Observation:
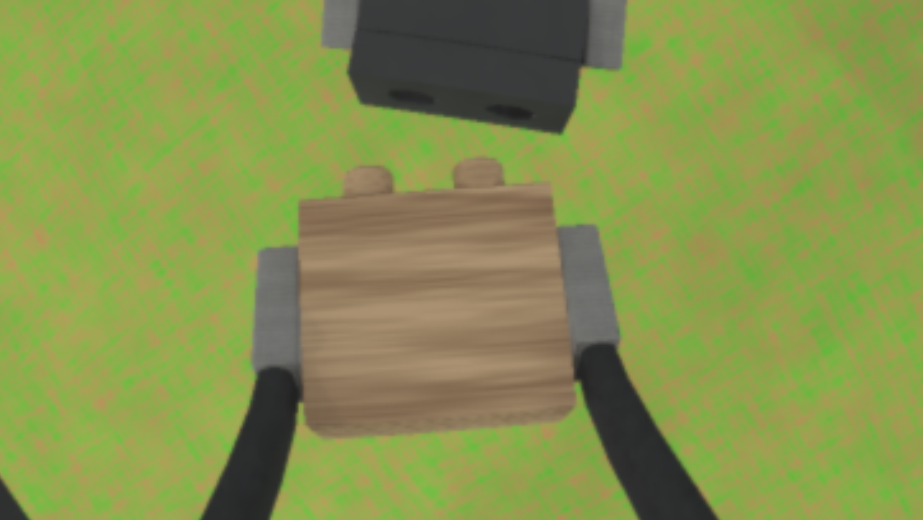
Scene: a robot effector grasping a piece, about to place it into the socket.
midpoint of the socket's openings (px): [460, 105]
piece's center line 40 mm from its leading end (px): [439, 402]
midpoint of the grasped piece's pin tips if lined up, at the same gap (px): [447, 186]
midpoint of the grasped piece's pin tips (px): [422, 170]

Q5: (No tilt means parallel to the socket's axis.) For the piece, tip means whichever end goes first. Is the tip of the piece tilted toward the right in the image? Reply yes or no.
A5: no
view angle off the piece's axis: 66°
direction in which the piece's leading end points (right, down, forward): [-0.07, -0.94, 0.32]

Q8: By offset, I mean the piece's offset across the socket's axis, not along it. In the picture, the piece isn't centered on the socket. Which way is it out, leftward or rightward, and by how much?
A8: Leftward, 4.9 mm

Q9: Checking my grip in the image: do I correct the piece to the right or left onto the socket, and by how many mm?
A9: Right, 4.9 mm

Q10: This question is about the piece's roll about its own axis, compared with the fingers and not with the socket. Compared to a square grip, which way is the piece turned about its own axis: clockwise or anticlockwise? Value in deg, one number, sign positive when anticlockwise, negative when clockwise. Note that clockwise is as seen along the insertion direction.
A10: 0
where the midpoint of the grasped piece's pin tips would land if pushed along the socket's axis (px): [437, 82]

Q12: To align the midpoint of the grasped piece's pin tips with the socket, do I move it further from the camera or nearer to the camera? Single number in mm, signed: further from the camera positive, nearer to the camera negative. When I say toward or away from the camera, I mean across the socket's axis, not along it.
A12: 12.6

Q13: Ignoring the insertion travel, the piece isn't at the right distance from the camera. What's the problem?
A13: It's too close to the camera.

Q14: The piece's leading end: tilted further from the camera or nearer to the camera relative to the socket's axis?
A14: further

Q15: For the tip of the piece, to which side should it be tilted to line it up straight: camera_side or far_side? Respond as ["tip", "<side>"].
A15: ["tip", "camera_side"]
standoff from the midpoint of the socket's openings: 15.8 mm
